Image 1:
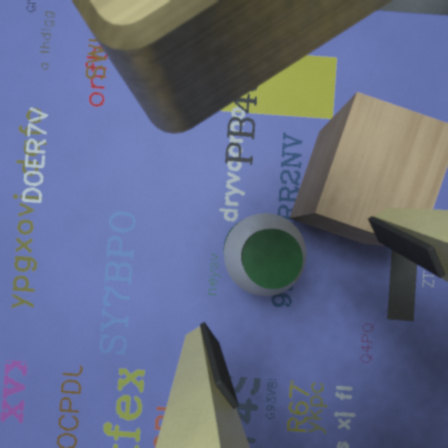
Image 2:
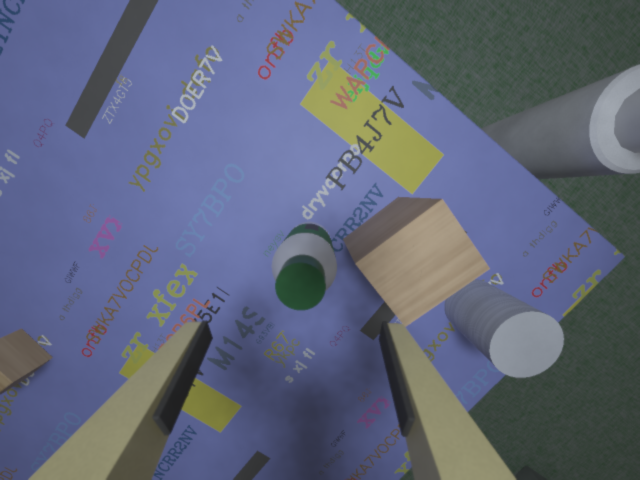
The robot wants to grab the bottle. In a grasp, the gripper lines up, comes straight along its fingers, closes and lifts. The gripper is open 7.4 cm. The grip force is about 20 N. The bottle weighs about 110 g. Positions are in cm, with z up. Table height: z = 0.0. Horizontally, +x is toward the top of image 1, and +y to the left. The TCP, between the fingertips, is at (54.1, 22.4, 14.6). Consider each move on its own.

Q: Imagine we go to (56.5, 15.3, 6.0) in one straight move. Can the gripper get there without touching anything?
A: No.

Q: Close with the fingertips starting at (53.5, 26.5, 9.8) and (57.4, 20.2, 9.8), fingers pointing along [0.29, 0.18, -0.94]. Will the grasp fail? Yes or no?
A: No

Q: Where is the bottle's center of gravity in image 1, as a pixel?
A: (260, 251)
